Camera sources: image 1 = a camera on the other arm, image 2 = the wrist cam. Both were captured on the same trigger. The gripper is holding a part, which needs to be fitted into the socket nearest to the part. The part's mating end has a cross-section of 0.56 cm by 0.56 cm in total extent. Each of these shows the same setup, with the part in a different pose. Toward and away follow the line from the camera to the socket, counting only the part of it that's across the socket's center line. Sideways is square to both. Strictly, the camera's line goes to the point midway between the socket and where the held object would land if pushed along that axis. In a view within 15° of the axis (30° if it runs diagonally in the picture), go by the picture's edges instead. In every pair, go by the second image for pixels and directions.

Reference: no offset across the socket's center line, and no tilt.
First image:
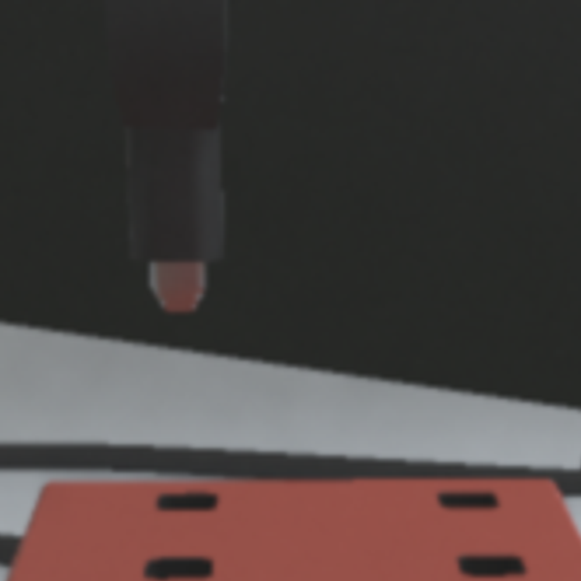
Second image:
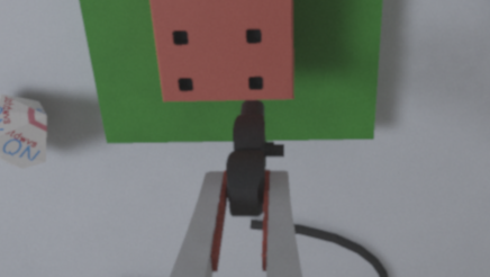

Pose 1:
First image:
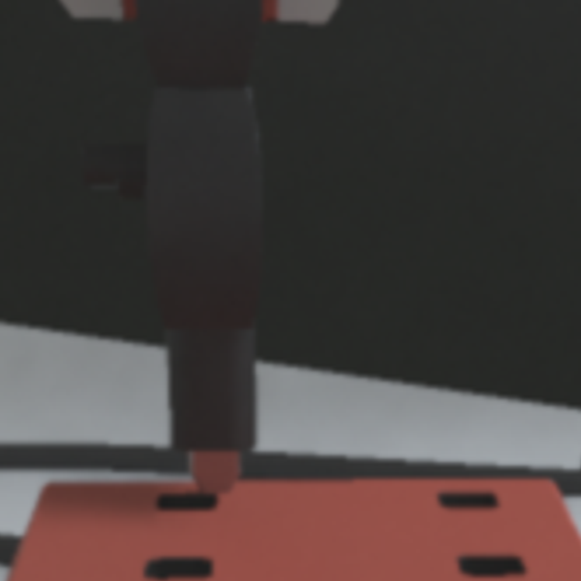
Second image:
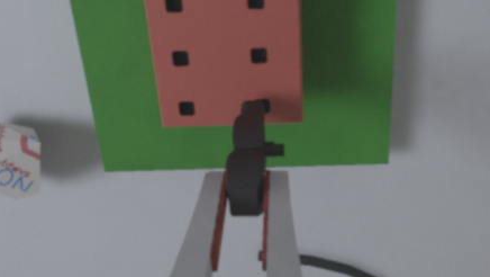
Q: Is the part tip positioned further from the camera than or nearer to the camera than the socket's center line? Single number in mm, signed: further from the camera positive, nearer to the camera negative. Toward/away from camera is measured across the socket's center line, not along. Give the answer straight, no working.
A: -1
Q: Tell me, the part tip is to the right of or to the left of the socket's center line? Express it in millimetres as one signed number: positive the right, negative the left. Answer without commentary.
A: -3
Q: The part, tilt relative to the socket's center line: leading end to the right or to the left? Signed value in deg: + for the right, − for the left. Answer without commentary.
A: 0
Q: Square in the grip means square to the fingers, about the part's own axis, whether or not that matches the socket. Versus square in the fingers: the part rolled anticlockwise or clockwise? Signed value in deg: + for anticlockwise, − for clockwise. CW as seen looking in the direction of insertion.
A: 1
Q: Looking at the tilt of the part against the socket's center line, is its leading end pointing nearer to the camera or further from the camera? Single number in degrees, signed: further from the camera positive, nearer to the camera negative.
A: -2

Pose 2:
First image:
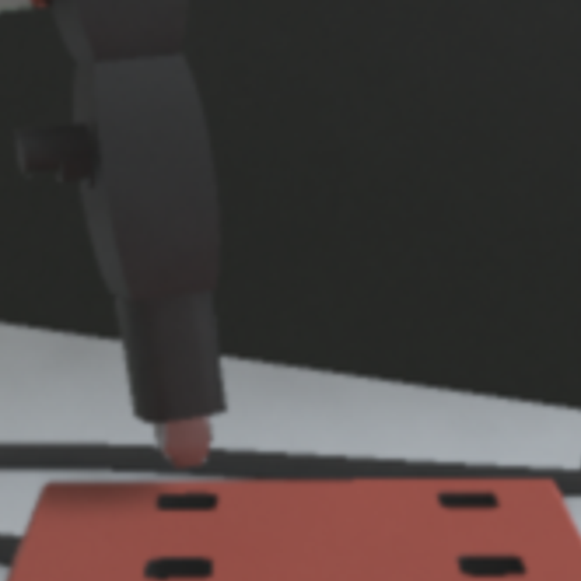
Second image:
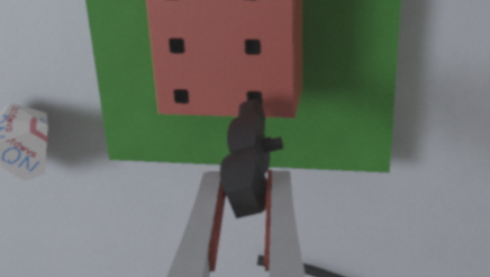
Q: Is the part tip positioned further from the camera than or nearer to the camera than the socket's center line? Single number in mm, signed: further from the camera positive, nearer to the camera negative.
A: 2
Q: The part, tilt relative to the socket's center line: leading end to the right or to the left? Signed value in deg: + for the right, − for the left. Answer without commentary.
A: -8
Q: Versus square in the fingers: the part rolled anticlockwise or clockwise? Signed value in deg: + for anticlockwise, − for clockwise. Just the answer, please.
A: 15
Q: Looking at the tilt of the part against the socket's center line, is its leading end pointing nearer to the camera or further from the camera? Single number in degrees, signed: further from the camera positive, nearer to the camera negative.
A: -2

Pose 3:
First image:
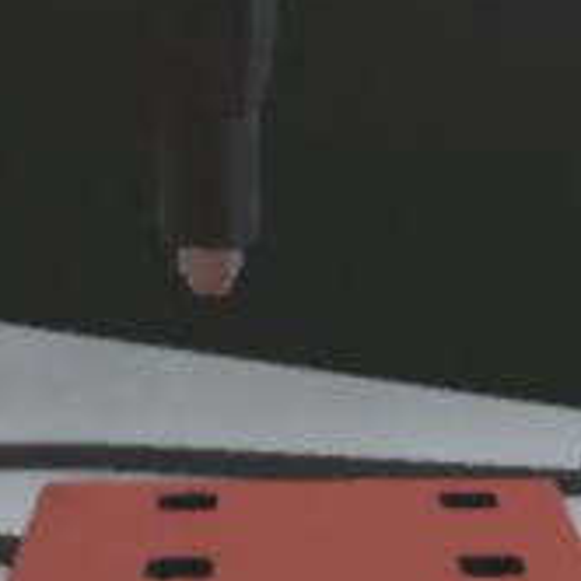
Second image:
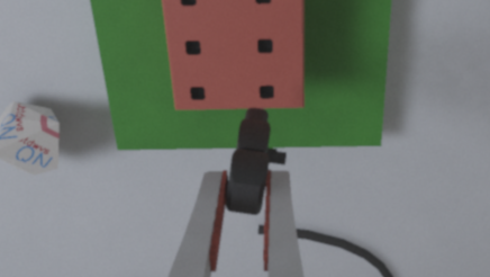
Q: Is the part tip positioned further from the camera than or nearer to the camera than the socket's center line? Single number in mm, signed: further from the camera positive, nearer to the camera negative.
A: -1
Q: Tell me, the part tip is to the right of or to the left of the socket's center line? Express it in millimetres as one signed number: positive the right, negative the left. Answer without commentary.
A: -4
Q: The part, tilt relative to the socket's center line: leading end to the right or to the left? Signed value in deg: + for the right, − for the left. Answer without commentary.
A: 1
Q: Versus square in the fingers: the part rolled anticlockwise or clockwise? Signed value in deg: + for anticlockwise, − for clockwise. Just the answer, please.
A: -10
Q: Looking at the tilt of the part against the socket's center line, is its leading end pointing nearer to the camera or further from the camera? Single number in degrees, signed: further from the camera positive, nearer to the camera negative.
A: 5

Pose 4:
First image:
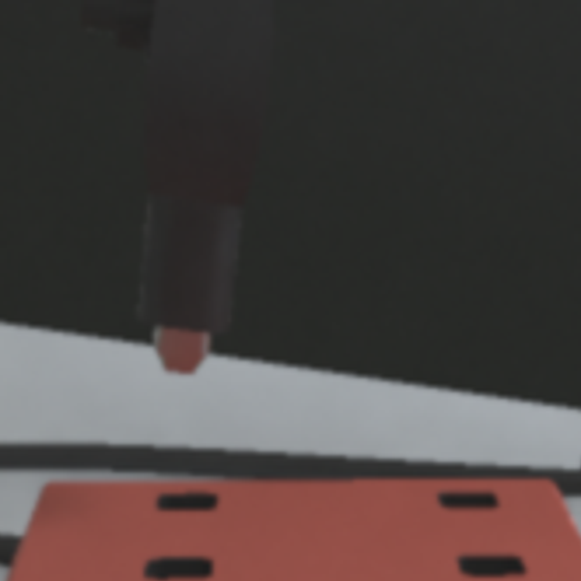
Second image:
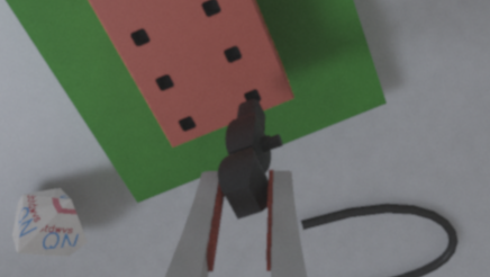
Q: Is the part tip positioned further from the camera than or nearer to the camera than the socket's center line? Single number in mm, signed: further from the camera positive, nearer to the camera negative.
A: -4
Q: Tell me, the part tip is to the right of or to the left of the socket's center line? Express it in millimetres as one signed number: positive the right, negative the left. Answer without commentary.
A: -1
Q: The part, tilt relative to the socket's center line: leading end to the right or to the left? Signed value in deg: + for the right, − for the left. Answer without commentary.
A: 8
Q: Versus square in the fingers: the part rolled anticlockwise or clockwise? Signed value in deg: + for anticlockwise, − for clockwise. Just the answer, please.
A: 20
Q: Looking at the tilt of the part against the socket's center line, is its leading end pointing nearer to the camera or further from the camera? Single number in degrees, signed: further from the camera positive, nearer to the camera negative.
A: 1

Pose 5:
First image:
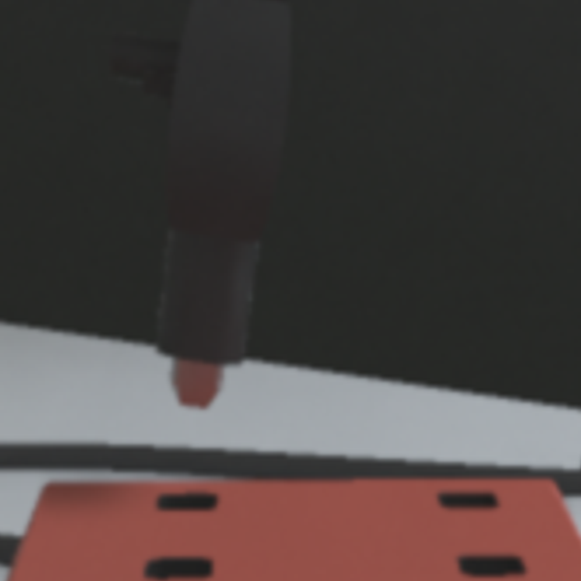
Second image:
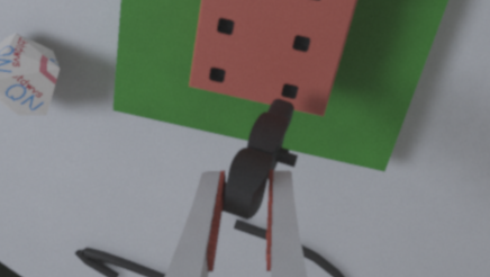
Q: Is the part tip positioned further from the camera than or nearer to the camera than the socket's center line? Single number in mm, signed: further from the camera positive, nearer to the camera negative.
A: 1
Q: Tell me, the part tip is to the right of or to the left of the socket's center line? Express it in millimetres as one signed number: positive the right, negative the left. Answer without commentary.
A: -1
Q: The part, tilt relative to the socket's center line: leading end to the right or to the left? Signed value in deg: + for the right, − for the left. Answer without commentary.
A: 9
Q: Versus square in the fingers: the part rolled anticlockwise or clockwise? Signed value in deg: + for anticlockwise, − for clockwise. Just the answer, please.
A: -13
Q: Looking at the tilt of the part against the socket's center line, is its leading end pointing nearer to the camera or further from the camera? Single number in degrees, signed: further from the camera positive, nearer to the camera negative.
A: -2
